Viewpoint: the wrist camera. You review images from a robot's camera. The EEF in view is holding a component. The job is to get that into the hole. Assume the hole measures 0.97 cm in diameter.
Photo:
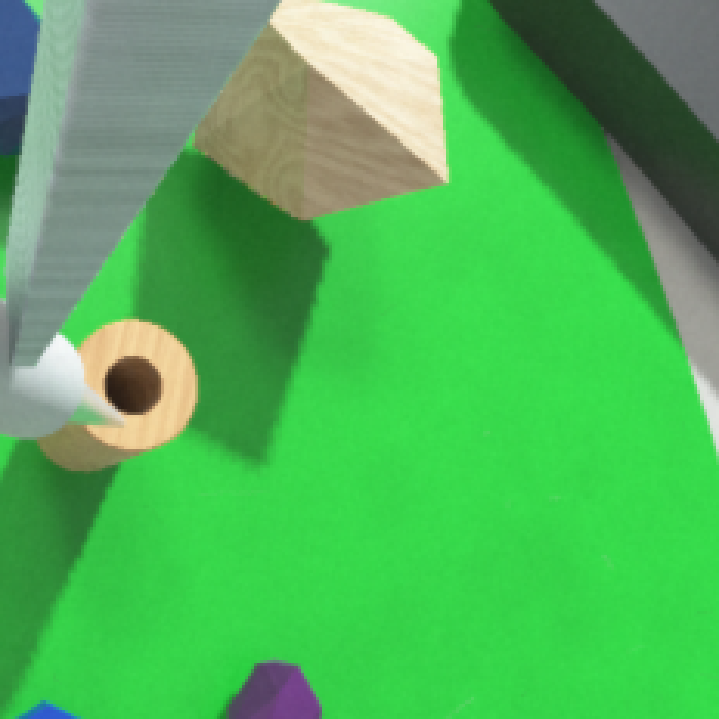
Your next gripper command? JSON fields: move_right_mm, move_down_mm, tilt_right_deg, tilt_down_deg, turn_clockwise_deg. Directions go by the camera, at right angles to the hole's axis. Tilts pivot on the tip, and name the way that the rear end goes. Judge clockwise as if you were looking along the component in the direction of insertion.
{"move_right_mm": 3.0, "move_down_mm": -6.4, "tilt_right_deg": 21, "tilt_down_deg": 0, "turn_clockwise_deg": 0}

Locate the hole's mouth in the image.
(133, 385)

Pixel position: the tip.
(120, 422)

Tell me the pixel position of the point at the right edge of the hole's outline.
(163, 386)

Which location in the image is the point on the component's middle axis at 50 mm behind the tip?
(37, 386)

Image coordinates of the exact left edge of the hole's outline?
(103, 385)

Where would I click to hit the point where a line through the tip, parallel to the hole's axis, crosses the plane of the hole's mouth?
(115, 425)

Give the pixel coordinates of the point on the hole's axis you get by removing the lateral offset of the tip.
(138, 382)

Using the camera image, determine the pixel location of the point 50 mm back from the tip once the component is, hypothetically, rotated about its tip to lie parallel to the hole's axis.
(190, 384)

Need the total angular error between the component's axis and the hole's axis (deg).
21 degrees
